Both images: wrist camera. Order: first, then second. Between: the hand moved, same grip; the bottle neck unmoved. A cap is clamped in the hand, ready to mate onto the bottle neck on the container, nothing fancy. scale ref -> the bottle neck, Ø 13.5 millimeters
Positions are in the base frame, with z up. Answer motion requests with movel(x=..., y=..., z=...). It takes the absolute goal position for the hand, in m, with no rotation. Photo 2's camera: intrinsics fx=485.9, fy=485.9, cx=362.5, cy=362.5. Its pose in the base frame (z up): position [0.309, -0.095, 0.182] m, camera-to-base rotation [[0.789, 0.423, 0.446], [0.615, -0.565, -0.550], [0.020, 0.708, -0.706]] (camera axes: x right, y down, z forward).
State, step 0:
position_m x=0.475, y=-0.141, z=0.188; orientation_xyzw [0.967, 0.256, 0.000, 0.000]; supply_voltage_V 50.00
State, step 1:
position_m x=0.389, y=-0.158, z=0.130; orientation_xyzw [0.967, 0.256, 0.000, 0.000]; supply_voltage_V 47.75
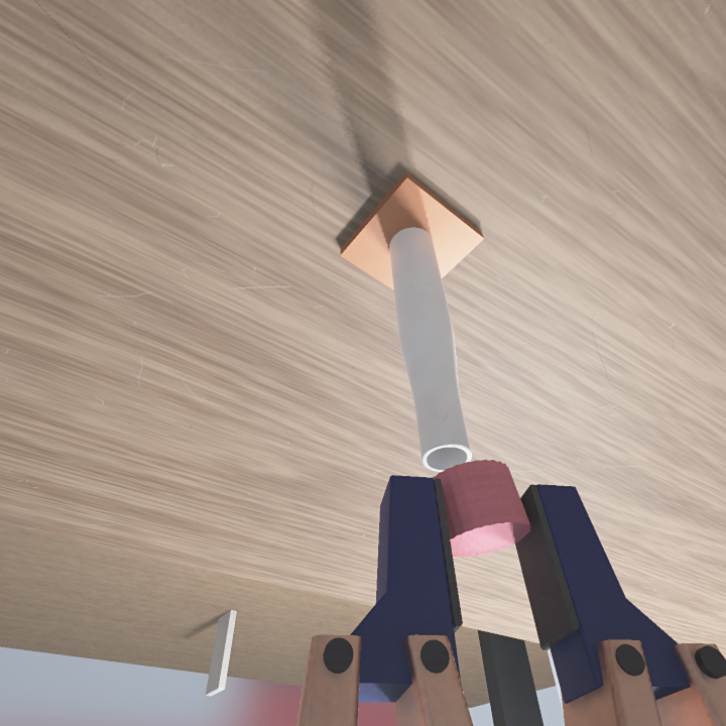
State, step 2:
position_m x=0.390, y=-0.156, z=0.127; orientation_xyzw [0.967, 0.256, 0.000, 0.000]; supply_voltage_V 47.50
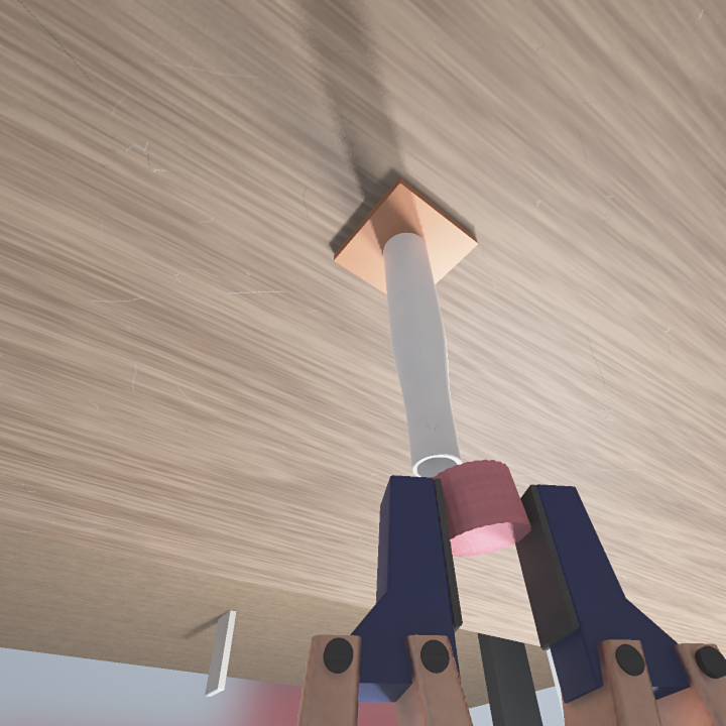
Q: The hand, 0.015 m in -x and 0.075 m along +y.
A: movel(x=0.375, y=-0.081, z=0.127)
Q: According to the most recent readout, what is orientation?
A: [0.967, 0.256, 0.000, 0.000]
